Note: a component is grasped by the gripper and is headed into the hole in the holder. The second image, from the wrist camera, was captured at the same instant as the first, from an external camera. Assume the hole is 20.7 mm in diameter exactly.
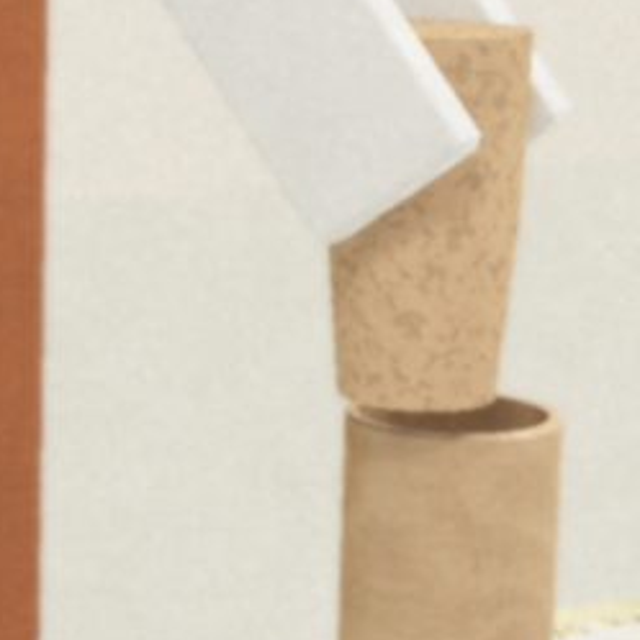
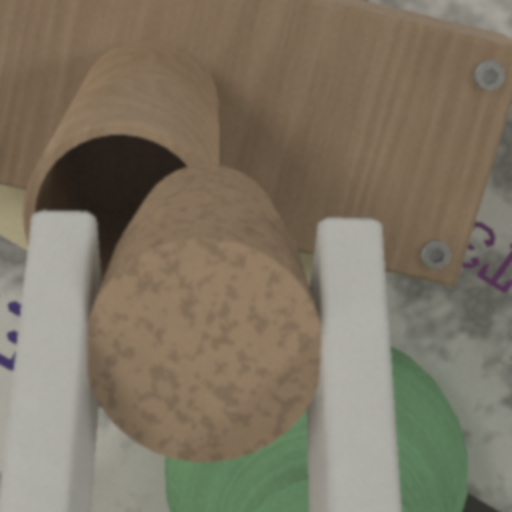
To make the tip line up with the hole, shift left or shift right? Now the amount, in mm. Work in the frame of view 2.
left, 10 mm
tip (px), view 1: (415, 393)
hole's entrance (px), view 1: (453, 411)
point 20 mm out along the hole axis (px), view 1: (460, 232)
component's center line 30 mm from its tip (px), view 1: (425, 114)
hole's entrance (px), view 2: (121, 219)
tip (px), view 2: (207, 233)
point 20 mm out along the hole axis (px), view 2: (108, 269)
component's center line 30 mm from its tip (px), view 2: (205, 319)
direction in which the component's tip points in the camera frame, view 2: [-0.01, -0.32, 0.95]
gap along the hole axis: 4 mm
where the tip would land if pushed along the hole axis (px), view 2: (208, 224)
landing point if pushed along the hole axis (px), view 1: (414, 430)
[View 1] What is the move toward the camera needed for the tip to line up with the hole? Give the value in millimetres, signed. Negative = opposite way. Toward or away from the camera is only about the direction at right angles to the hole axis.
-10
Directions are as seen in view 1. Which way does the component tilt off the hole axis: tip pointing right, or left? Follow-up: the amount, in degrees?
0°
